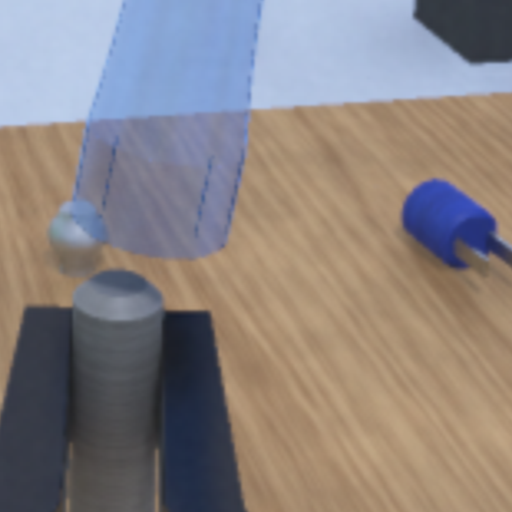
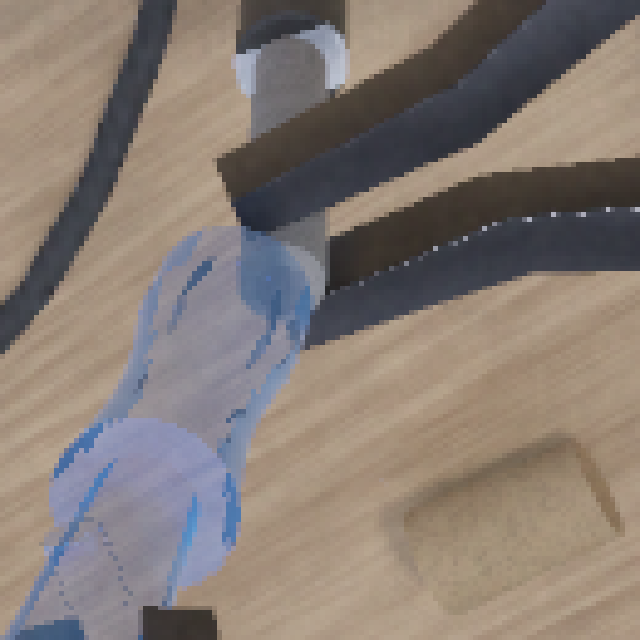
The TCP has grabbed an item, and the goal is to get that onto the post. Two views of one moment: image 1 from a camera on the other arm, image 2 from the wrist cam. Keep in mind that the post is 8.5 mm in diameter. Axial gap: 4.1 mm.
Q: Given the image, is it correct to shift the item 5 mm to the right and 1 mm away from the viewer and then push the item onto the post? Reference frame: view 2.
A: No. Swing the item's tail end 7° to the right and 7° away from the viewer, pivoting on its leading end. Then make that move, and guide it straight on.
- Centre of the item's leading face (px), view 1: [148, 225]
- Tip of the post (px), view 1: [118, 282]
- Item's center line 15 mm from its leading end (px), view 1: [178, 77]
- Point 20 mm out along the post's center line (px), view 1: [123, 83]
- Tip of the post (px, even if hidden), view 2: [281, 290]
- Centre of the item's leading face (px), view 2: [232, 299]
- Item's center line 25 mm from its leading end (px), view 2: [188, 403]
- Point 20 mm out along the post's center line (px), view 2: [277, 395]
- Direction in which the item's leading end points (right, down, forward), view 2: [0.26, -0.34, 0.90]
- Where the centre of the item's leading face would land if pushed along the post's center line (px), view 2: [234, 279]
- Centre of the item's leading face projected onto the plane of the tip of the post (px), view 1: [147, 264]
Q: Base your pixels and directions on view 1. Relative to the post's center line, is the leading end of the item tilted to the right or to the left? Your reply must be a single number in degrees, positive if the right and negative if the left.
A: -9
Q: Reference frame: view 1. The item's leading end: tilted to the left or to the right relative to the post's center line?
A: Left
